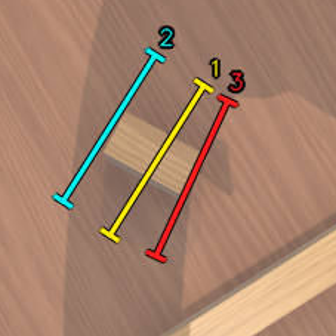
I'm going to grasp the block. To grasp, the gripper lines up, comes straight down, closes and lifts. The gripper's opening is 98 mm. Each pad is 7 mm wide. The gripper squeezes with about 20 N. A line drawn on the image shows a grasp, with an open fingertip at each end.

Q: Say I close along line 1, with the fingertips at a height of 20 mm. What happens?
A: It's held firmly, and lifts cleanly.
